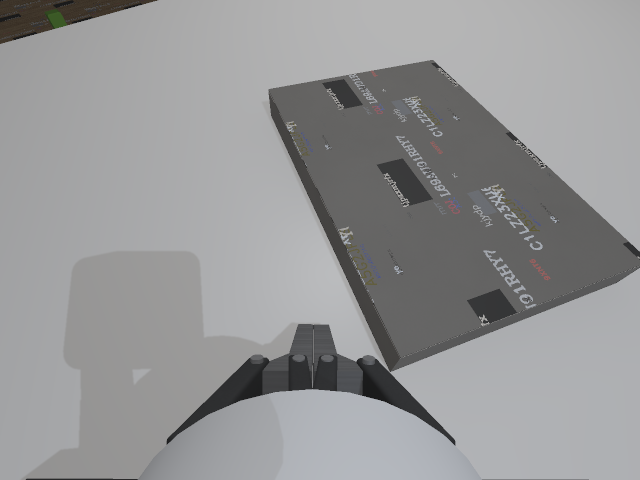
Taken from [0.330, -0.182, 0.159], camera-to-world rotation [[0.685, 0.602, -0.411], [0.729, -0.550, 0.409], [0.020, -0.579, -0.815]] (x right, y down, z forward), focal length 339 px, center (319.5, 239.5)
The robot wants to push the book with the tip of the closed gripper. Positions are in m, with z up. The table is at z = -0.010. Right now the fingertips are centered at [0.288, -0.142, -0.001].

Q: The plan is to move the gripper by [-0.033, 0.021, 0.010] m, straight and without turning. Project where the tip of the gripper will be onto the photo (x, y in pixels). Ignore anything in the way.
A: [299, 257]

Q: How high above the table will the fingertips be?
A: 0.019 m

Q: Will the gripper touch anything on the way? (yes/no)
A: no

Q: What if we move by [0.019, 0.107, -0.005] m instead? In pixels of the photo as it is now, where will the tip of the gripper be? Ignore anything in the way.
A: [465, 242]

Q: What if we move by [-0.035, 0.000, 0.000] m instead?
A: [267, 286]
